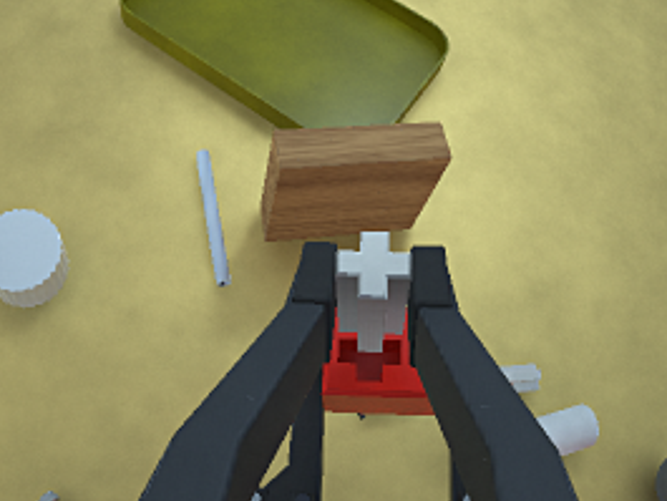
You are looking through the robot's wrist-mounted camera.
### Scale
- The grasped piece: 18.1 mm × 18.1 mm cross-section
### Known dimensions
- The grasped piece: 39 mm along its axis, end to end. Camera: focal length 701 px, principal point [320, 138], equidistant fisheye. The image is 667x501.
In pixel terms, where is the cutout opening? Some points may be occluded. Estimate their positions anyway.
[370, 351]
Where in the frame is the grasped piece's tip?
[371, 323]
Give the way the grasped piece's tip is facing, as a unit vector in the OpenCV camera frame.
[0.05, 0.60, 0.80]
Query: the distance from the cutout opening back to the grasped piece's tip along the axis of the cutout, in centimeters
1.44 cm
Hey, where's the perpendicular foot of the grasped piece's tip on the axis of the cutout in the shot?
[370, 335]
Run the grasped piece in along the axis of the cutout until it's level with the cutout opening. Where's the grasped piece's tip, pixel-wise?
[370, 340]
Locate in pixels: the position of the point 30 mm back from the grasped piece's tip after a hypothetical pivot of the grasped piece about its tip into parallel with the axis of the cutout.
[372, 279]
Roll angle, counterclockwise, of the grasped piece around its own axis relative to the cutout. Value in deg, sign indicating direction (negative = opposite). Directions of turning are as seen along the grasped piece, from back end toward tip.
0
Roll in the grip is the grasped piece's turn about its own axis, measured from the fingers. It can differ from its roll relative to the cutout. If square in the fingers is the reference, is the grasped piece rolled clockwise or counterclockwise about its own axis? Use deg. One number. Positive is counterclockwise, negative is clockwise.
0
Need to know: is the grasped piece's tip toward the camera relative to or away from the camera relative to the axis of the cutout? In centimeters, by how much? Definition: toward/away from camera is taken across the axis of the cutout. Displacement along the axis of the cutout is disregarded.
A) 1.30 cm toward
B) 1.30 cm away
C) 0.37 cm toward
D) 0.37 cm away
D
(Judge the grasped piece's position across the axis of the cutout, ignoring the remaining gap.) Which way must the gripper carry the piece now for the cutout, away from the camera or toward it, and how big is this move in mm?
Toward the camera, 3.7 mm.
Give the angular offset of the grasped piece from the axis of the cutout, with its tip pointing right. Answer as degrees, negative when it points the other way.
0
